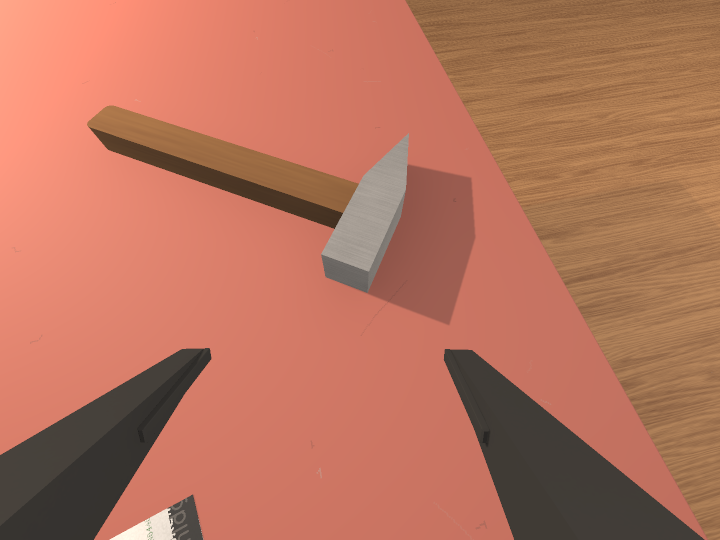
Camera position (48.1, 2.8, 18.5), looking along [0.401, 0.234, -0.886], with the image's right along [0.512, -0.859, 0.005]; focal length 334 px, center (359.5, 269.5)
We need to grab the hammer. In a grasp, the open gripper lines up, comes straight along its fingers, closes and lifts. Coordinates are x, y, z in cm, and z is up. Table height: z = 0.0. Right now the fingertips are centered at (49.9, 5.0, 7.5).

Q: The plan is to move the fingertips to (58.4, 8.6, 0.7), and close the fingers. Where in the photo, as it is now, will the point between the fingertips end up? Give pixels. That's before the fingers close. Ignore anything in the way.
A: (362, 235)

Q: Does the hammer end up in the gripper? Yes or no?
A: Yes

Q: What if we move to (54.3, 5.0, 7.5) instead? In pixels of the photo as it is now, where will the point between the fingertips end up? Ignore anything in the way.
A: (391, 253)

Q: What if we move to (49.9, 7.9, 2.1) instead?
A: (287, 350)

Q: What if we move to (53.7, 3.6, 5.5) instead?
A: (408, 304)
